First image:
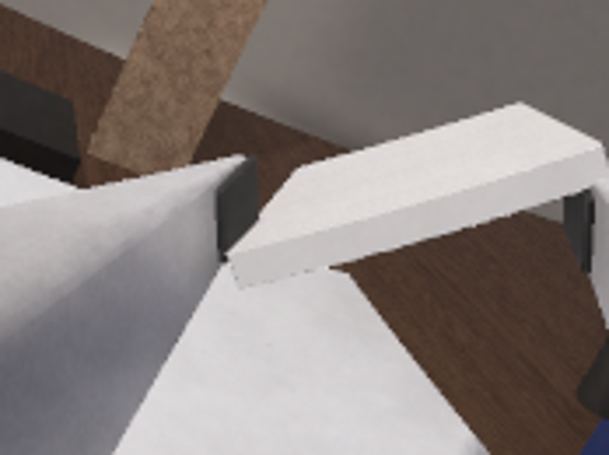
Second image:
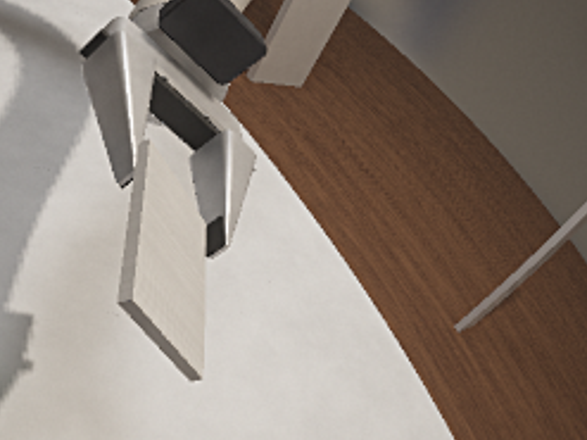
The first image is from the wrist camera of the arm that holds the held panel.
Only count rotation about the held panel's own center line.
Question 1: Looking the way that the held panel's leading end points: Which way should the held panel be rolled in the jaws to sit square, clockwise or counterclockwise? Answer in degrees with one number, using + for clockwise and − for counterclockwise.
17
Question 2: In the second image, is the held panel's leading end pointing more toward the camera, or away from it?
Toward
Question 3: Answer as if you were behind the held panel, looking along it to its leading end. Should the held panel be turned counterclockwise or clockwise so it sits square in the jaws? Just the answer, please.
Clockwise
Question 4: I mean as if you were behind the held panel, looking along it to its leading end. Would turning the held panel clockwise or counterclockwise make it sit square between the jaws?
Clockwise
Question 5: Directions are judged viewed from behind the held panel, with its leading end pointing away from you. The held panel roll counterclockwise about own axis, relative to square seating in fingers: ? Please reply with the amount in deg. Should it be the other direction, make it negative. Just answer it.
17
